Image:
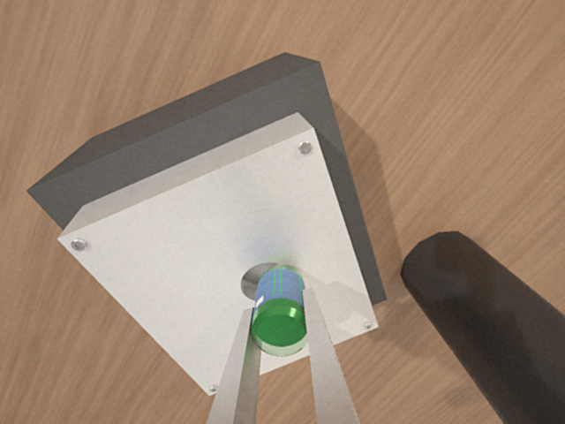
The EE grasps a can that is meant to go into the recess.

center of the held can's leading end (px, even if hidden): [281, 284]
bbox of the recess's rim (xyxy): [240, 262, 291, 301]
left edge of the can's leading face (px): [262, 287]
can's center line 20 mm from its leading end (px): [281, 309]
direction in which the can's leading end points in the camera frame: [0.00, -0.29, 0.96]
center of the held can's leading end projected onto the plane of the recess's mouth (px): [280, 280]
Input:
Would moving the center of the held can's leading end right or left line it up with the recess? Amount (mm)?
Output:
6.8 mm left
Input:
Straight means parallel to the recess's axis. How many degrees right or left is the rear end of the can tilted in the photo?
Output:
8° left.
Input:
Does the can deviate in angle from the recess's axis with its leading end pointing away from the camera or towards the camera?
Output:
away
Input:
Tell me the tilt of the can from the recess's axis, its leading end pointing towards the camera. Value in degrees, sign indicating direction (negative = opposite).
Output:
-14
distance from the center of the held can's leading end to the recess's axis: 6.8 mm
